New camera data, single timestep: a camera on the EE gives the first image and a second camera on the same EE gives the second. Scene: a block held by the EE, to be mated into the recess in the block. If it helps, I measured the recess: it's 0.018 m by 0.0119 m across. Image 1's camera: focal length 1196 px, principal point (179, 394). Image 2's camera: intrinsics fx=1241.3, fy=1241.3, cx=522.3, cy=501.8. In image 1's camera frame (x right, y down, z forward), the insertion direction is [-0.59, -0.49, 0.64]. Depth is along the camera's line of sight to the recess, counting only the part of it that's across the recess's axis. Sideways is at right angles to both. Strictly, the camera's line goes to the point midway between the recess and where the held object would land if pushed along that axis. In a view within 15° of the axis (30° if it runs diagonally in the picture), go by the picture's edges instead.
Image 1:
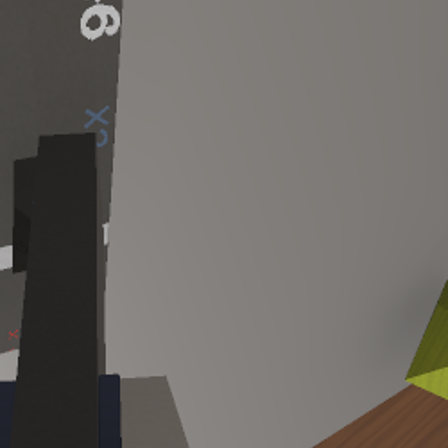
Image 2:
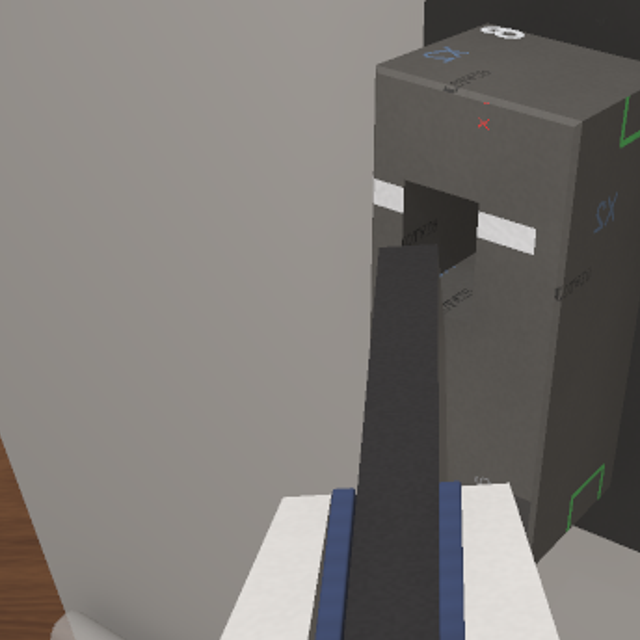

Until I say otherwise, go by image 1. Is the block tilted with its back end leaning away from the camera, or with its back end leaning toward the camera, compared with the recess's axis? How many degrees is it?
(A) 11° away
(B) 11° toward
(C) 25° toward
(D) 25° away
C
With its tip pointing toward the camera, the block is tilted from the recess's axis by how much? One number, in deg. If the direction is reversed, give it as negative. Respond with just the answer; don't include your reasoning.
-25
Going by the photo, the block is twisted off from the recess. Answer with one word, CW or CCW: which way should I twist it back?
CW
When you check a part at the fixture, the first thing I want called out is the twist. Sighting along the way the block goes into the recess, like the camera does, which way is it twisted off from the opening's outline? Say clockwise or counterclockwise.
counterclockwise
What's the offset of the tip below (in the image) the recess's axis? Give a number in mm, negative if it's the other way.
-5.8
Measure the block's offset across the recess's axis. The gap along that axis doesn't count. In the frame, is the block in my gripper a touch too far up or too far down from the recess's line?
up
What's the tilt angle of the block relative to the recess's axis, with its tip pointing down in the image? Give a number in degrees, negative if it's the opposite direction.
-21
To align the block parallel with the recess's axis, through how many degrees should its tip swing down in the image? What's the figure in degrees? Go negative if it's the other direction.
21
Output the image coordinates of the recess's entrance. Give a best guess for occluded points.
(48, 211)
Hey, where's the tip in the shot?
(72, 178)
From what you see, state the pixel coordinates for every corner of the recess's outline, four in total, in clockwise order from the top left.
(13, 160), (85, 147), (80, 257), (12, 274)
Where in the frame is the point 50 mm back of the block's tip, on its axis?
(65, 371)
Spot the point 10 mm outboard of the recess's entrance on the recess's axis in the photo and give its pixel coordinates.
(85, 238)
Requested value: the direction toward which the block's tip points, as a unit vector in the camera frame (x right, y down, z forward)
[-0.06, -0.57, 0.82]
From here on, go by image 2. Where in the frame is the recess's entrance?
(438, 253)
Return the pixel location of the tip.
(412, 291)
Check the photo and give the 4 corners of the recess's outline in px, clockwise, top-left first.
(404, 179), (479, 202), (470, 324), (400, 299)
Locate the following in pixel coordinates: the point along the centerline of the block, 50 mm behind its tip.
(406, 493)
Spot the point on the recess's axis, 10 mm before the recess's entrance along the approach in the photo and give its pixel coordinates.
(397, 278)
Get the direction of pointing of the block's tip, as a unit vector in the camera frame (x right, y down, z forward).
[-0.06, -0.57, 0.82]
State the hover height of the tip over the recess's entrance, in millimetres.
2.3 mm
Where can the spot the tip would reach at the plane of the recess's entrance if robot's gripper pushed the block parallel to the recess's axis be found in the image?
(422, 285)
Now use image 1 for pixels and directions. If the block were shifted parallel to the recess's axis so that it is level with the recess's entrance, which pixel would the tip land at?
(63, 172)
